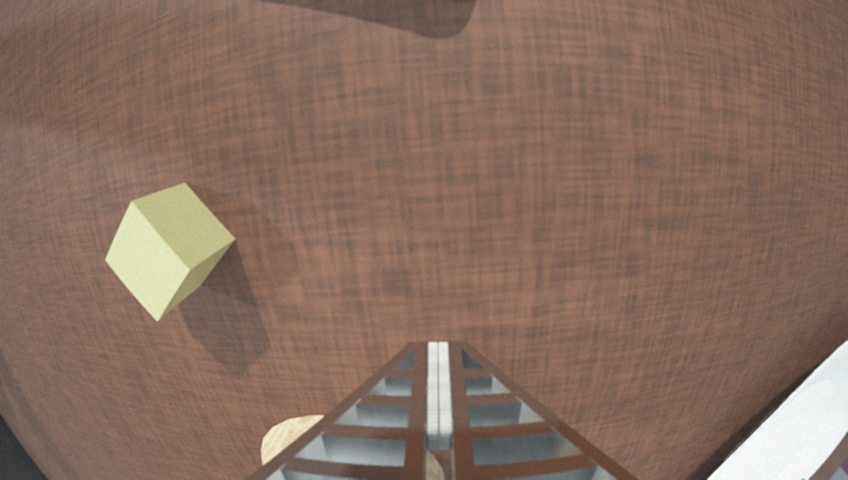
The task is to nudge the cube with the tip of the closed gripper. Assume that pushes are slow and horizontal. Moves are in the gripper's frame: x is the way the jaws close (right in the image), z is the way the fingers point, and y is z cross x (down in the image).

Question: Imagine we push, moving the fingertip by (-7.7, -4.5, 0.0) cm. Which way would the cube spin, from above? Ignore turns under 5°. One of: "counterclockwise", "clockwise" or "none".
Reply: counterclockwise

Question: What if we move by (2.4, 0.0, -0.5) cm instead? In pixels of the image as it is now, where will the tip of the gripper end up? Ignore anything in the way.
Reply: (530, 358)

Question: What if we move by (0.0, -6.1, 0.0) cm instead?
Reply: (433, 111)

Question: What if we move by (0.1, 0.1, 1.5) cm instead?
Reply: (441, 324)
